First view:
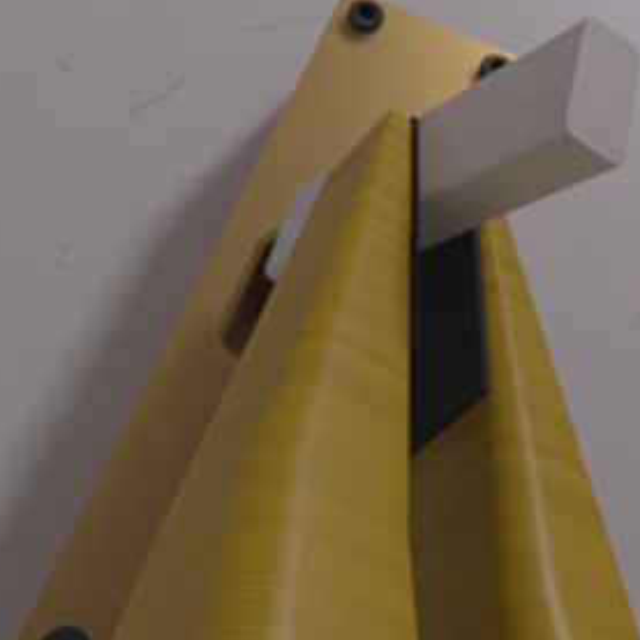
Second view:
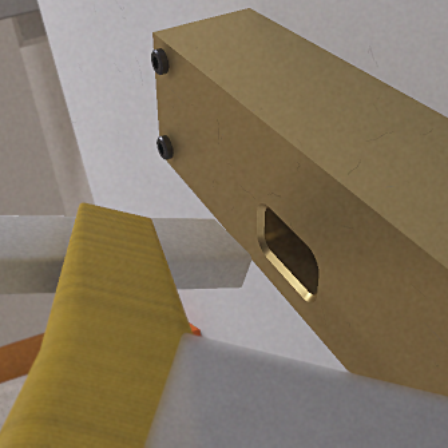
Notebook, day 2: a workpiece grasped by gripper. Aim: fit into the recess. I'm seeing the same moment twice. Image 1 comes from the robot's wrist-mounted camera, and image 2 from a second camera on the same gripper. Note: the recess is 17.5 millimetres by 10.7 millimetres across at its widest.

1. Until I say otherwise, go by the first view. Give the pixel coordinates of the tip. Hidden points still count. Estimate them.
x=304, y=239
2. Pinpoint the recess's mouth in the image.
x=281, y=297
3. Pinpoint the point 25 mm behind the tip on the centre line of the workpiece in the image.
x=406, y=188
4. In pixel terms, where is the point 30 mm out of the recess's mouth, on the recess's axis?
x=319, y=199
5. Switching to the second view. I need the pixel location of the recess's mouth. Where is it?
x=285, y=251
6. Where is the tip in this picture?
x=226, y=251
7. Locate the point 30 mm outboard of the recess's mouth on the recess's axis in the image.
x=137, y=299
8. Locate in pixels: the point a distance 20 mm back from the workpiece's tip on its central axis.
x=133, y=252
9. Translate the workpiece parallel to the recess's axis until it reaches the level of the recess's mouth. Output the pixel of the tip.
x=271, y=237
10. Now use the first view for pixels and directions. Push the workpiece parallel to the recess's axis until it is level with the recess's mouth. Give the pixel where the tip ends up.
x=293, y=269
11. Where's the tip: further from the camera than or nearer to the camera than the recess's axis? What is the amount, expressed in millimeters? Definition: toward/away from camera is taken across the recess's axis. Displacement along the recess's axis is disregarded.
4.5 mm further
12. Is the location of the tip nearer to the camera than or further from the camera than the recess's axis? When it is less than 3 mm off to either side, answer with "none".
Further
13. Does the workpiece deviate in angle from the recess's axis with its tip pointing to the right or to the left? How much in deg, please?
21° left
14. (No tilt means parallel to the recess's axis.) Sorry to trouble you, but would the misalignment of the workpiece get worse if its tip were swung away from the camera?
Yes
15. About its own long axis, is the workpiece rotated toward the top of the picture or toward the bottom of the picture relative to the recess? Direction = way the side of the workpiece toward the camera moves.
Down
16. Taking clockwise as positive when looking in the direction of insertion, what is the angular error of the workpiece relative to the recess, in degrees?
-3°
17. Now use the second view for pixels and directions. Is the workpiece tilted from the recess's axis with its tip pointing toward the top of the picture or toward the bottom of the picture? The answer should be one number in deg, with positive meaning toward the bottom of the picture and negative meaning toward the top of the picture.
14
